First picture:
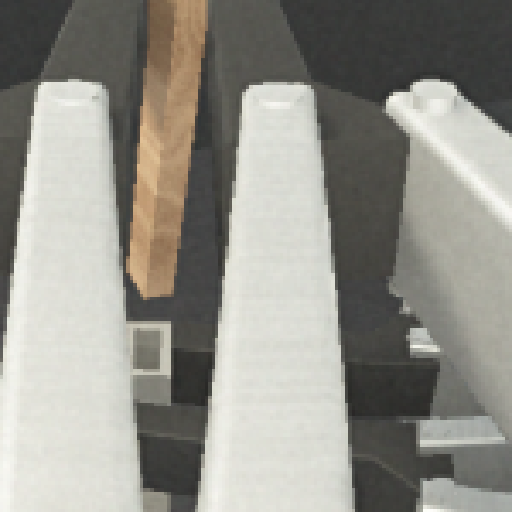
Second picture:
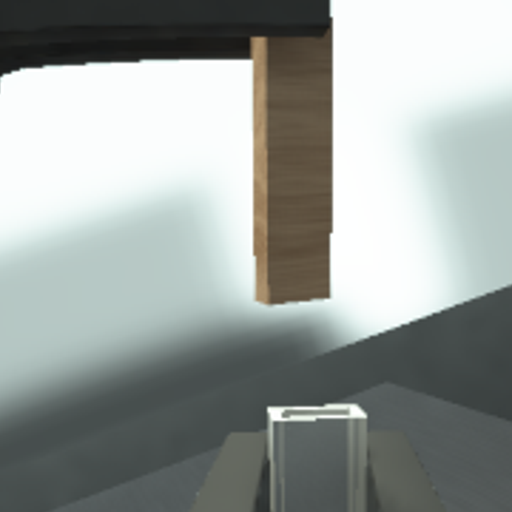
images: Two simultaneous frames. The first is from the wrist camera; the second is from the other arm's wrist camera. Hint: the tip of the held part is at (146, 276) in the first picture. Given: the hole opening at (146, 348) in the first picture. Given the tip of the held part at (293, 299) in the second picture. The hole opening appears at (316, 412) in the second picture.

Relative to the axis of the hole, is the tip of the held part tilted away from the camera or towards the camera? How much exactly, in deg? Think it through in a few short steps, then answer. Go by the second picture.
If it were straight, the held part would be seen about 84° from end-on
It's seen about 79° from end-on
Its tail end leans 84 - 79 = 5° towards the camera, so its tip points away from the camera
Final answer: away, 5°
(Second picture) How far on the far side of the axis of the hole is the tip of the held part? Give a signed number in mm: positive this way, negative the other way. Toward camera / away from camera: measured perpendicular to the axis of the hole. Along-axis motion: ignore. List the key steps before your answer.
The second picture: tip at (293, 299), hole at (316, 412)
The first picture: tip at (146, 276), hole at (146, 348)
Let g be the gap along the axis, d the offset away from the second picture's camera, and s the offset to the right in the second picture
s ≈ -3.6 mm
In the second picture it looks 19.0 mm out along the axis: 0.97 g + 0.24 d = 19.0
In the first picture it looks -0.1 mm across the axis (right is positive): -0.99 d + 0.17 s = -0.1
Solving: g = 19.7 mm, d = -0.5 mm
Final answer: -0.5
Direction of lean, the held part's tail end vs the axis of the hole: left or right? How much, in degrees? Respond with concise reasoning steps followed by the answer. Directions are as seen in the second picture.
Tip at (293, 299)
30 mm back along its center line: (292, 120)
If it were straight, that would be at (291, 121)
The difference has a component of 1.7 px right
At about 6.06 px/mm, that's 1.7 / 6.06 = 0.3 mm
Its tail end leans asin(0.3 / 30) = 1° that way, so its tip points left
Final answer: right, 1°
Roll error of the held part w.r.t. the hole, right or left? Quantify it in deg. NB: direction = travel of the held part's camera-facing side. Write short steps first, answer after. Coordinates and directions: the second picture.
Across its tip, its midline runs from (261, 303) to (324, 296)
Matched to the hole, that would run from (257, 300) to (328, 298)
So it's rolled about 22° right
Final answer: right, 22°
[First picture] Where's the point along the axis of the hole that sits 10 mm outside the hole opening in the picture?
(146, 307)
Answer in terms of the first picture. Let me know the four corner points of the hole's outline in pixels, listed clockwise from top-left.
(134, 328), (161, 328), (160, 369), (131, 369)
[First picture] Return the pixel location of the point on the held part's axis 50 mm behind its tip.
(175, 9)
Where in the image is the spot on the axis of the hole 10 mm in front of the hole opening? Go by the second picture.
(315, 355)
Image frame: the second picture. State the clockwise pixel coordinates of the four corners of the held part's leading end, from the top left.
(254, 300), (316, 293), (331, 298), (268, 305)
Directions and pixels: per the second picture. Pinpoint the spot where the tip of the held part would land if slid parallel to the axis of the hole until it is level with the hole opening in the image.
(295, 413)
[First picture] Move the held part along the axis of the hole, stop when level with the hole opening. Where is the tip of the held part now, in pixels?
(146, 360)
